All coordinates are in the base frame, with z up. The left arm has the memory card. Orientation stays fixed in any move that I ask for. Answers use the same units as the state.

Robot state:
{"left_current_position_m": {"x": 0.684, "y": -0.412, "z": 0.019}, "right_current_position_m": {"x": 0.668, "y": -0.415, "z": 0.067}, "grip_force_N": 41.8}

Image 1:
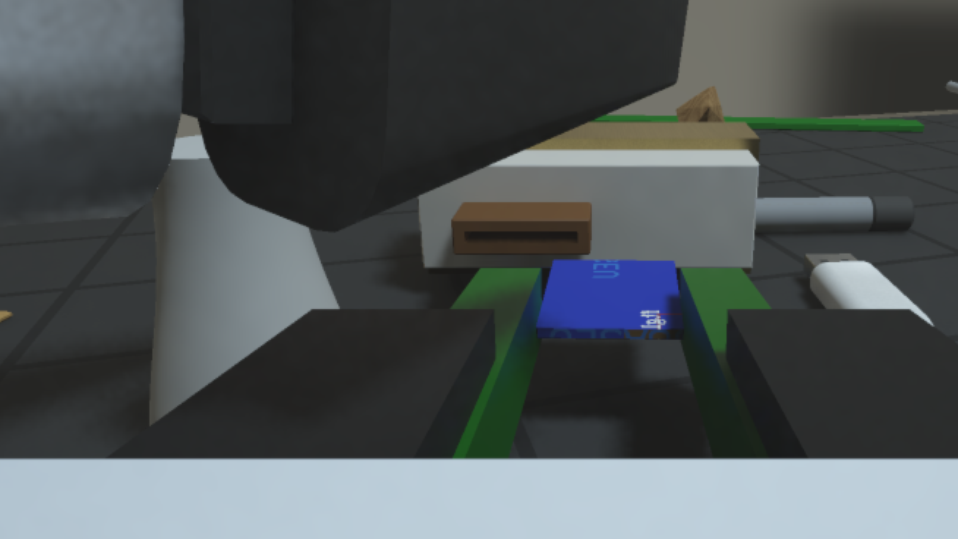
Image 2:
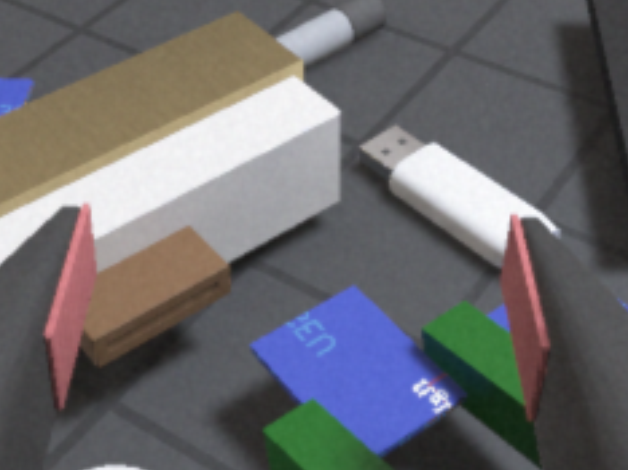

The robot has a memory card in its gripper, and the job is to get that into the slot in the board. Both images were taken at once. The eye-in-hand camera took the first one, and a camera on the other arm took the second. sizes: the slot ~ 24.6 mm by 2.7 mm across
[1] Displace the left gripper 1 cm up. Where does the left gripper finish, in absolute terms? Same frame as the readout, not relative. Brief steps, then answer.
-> Now at {"x": 0.684, "y": -0.412, "z": 0.019}
Move by {"x": 0.000, "y": 0.000, "z": 0.010}
x: 0.684 + 0.000 = 0.684
y: -0.412 + 0.000 = -0.412
z: 0.019 + 0.010 = 0.029
Answer: {"x": 0.684, "y": -0.412, "z": 0.029}
